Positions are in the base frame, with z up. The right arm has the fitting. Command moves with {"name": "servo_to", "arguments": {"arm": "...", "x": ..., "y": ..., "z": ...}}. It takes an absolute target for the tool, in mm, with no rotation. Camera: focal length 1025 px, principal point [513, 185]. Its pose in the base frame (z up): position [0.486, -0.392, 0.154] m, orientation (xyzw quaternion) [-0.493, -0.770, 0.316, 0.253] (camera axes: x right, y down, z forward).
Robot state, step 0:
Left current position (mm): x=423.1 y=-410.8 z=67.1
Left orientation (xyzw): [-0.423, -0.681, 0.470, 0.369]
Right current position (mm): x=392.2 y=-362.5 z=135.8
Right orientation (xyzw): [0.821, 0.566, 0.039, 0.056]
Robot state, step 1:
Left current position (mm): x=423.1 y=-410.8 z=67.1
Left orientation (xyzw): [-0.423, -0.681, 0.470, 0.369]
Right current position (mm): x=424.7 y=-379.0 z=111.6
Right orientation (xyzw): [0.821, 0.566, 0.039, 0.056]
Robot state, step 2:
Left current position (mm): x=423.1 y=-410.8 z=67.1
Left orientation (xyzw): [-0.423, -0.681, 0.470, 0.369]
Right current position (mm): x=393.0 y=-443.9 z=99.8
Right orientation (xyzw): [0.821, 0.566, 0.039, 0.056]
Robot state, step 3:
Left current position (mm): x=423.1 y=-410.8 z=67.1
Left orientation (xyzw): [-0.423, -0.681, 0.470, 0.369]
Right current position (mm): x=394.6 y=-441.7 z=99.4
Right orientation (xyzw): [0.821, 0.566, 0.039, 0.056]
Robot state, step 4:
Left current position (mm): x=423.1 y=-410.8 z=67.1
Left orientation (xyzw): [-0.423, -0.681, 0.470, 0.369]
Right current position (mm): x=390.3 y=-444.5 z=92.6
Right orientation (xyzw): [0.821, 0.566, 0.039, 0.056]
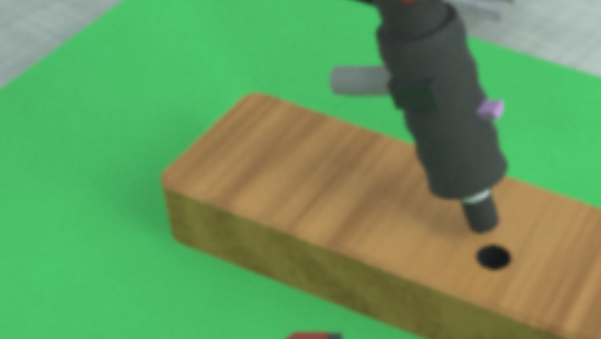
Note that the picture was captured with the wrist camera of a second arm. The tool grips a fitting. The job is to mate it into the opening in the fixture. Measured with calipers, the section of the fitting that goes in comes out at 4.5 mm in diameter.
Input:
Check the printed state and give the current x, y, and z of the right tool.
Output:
x=390.3 y=-444.5 z=92.6

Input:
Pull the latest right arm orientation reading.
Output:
[0.821, 0.566, 0.039, 0.056]

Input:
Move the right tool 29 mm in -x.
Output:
{"name": "servo_to", "arguments": {"arm": "right", "x": 361.3, "y": -444.5, "z": 92.6}}

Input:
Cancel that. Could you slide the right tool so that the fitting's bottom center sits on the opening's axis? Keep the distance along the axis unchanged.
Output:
{"name": "servo_to", "arguments": {"arm": "right", "x": 393.1, "y": -441.7, "z": 92.6}}
